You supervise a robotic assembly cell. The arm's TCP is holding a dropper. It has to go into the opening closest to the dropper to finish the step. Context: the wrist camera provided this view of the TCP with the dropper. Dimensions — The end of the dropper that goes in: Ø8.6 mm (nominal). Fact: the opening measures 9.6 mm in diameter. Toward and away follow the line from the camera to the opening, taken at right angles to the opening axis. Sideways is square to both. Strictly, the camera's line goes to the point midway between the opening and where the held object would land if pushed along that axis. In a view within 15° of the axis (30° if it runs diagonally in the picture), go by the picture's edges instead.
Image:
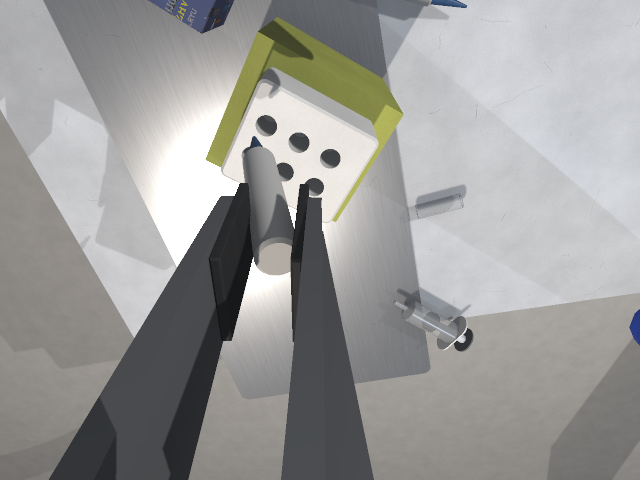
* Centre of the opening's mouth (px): (266, 125)
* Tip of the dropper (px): (254, 138)
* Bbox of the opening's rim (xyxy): [255, 115, 277, 136]
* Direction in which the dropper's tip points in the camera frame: [-0.19, -0.55, 0.81]
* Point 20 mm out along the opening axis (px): (260, 140)
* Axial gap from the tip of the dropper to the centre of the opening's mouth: 18.7 mm
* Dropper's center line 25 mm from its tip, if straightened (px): (244, 160)
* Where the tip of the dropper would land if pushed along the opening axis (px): (260, 124)
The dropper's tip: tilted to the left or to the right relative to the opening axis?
Left
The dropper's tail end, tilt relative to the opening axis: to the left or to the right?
Right
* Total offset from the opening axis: 2.7 mm
